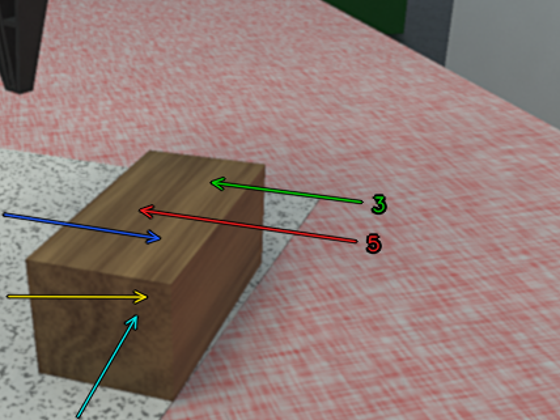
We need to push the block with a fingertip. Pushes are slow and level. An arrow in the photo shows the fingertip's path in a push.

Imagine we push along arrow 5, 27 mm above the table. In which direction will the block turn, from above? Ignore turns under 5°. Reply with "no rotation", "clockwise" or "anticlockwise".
anticlockwise
